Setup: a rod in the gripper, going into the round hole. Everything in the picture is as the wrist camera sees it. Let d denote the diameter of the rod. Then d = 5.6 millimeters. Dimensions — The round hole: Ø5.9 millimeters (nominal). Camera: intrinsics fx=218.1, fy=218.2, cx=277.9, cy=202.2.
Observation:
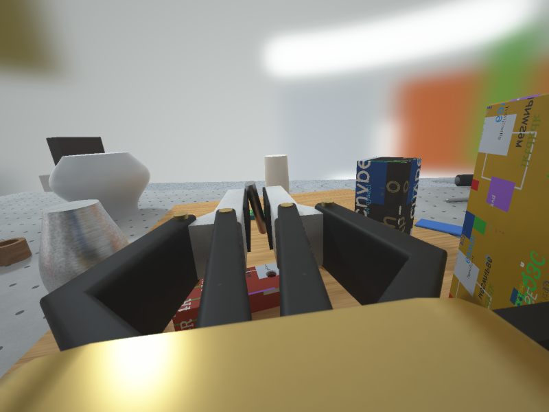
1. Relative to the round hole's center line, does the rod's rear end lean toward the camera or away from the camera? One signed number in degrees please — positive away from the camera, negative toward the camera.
-14

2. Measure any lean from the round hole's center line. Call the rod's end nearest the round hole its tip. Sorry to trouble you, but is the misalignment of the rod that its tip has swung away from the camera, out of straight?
Yes

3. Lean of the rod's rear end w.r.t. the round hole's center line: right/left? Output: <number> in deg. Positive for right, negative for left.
-9

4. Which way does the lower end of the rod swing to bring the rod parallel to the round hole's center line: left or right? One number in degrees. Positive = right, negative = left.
-9

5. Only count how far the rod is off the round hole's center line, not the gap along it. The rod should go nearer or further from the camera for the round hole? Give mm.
Nearer, 9 mm.

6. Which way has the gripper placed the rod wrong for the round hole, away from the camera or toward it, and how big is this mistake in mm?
Away from the camera, 9 mm.

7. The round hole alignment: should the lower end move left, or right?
Right

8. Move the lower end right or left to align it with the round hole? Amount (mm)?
3 mm right
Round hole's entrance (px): (271, 273)
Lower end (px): (264, 233)
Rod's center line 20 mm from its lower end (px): (256, 205)
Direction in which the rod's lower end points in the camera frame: [0.19, 0.84, 0.51]
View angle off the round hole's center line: 55°
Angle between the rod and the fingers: 77°
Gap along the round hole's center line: 22 mm
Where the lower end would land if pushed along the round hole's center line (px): (266, 265)
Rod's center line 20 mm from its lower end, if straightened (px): (261, 201)
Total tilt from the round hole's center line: 16°
